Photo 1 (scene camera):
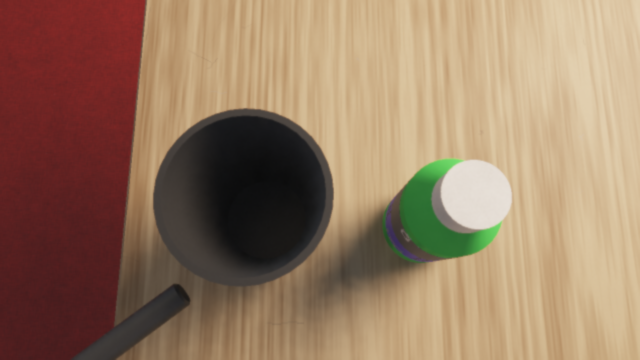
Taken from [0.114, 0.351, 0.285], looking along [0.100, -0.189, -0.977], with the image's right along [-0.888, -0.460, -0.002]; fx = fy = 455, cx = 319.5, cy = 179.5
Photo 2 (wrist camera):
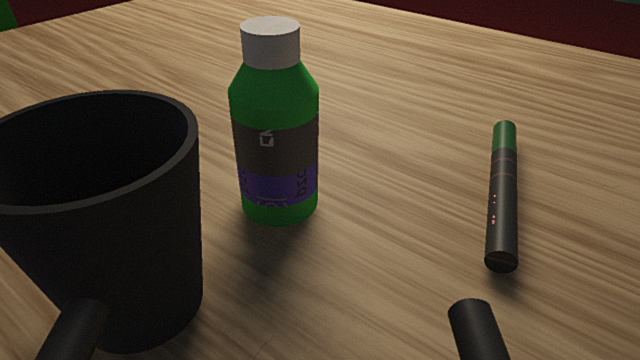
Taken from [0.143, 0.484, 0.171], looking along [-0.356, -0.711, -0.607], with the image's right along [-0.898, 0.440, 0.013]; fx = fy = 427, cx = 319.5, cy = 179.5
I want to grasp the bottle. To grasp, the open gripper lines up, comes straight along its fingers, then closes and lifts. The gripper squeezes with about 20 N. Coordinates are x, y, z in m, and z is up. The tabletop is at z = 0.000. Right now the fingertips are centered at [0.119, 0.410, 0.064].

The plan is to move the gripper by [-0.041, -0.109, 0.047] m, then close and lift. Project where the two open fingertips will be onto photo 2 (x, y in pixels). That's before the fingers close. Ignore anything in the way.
[157, 21] and [380, 24]

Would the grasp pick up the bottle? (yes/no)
no

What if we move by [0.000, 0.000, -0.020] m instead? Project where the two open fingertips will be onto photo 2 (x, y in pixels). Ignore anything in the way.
[129, 345] and [434, 346]

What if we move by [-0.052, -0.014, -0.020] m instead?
[264, 261] and [517, 262]

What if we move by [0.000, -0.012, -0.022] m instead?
[125, 319] and [411, 319]

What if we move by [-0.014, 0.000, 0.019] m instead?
[145, 245] and [499, 247]

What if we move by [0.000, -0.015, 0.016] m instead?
[90, 234] and [424, 236]
